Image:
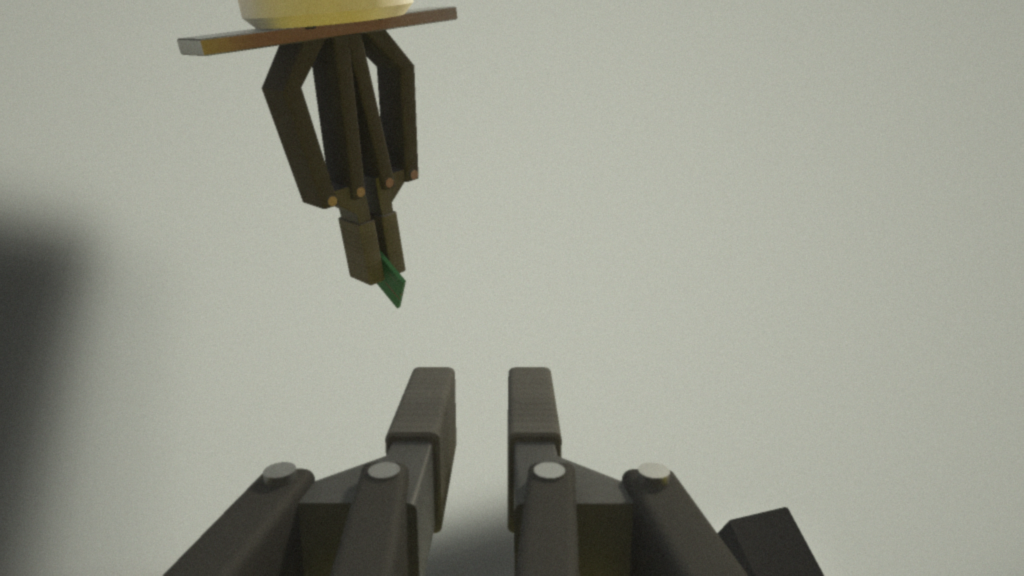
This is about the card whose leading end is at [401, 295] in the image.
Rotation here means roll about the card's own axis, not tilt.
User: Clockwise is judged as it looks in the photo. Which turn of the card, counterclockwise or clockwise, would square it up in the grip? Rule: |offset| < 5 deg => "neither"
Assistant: clockwise

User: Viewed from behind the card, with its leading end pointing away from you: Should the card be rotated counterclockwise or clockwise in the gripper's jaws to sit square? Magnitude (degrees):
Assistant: counterclockwise, 7 deg

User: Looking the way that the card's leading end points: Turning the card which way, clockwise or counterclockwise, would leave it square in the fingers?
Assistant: counterclockwise

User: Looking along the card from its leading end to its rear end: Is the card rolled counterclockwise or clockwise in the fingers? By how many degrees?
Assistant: counterclockwise, 7 deg
